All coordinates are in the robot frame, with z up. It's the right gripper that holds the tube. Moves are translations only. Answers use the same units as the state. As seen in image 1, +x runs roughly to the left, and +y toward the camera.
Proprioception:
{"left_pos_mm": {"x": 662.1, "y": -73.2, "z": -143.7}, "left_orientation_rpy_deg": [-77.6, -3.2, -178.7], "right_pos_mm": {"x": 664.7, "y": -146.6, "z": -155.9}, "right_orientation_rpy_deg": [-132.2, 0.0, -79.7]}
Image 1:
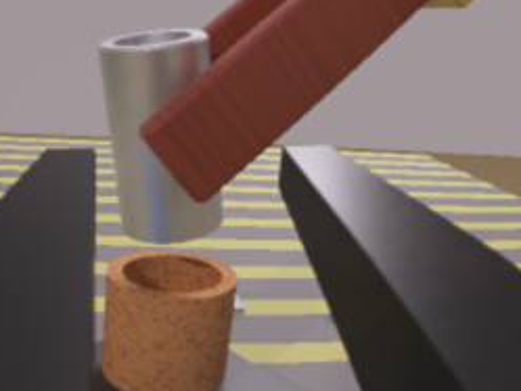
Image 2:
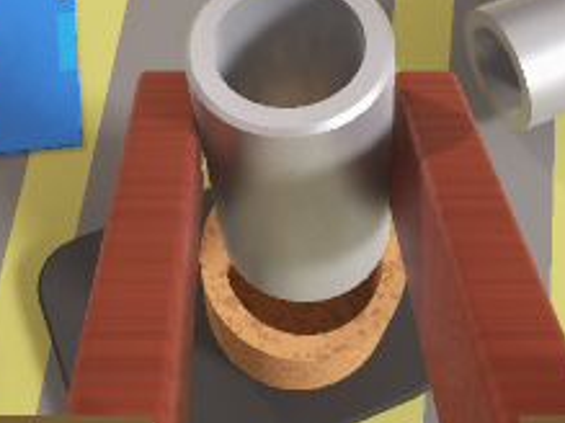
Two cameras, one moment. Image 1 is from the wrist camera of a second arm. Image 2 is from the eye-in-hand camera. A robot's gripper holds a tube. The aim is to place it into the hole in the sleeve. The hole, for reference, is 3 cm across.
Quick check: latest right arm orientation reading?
[-132.2, 0.0, -79.7]

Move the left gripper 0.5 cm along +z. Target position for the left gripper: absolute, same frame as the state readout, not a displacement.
{"x": 662.1, "y": -73.2, "z": -138.7}
